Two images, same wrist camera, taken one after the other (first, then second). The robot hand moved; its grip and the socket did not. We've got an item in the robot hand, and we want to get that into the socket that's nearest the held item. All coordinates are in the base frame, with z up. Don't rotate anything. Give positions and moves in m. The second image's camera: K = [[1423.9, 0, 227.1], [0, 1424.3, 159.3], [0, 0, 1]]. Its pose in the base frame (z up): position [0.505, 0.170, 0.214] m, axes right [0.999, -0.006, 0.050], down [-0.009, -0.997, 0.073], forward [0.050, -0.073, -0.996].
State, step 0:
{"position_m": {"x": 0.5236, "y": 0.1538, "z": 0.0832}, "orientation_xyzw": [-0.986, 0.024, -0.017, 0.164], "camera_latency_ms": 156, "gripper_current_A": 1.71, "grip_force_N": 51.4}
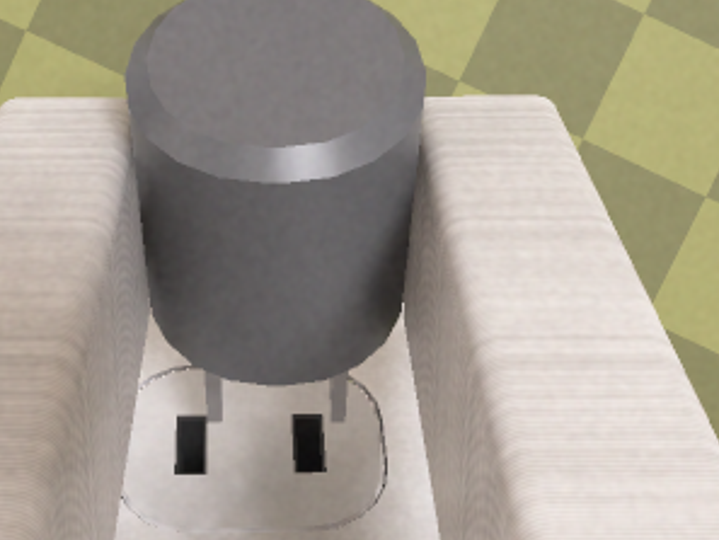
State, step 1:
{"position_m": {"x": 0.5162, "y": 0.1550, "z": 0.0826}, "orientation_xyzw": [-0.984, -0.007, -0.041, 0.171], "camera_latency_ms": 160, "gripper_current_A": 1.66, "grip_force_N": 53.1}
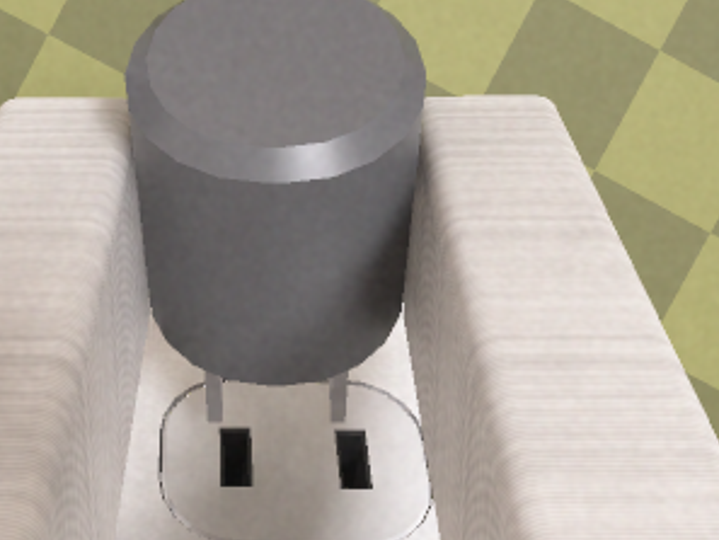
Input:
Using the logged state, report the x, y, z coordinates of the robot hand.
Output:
{"x": 0.5162, "y": 0.1550, "z": 0.0826}
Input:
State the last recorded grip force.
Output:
53.1 N
